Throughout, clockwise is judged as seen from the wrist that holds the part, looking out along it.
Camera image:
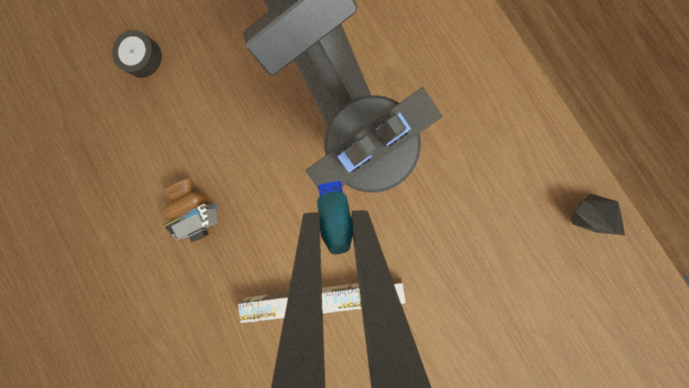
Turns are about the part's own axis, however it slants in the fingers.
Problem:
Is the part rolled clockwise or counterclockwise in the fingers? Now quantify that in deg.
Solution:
counterclockwise, 10 degrees
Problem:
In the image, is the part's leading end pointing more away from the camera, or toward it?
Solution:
away
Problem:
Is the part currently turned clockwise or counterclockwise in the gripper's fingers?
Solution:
counterclockwise
